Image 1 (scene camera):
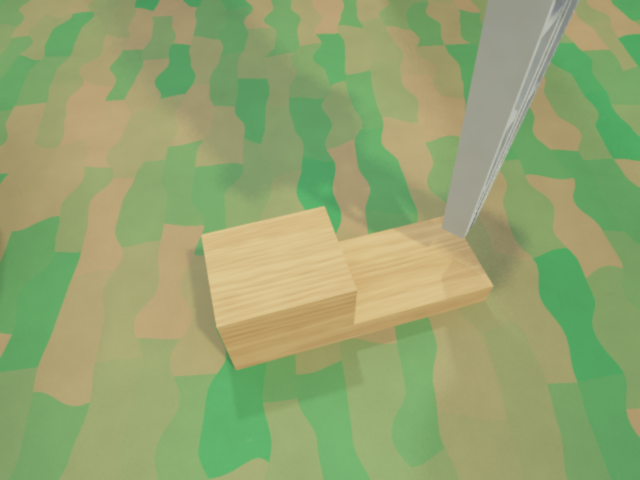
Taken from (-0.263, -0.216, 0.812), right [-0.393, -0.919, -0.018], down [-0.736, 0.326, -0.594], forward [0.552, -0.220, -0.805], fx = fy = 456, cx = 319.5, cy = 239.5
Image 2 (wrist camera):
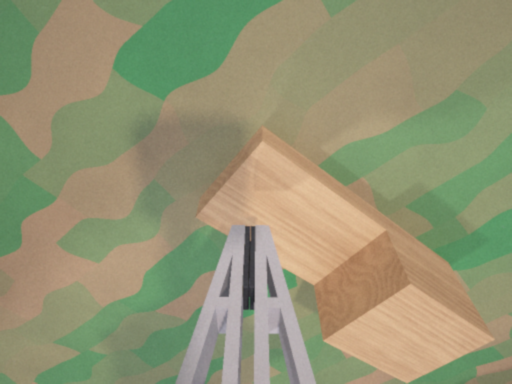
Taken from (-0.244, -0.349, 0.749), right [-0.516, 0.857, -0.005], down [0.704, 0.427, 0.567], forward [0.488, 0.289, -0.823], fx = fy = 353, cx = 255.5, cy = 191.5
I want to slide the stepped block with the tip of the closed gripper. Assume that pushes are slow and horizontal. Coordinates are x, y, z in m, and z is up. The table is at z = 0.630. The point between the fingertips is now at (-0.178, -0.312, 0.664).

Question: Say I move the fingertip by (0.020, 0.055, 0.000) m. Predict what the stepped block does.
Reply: It slides, and turns counterclockwise by about 10° (seen from above).

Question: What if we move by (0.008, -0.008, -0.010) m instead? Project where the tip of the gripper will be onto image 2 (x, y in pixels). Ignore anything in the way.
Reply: (218, 224)

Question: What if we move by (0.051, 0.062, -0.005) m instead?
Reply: (310, 354)
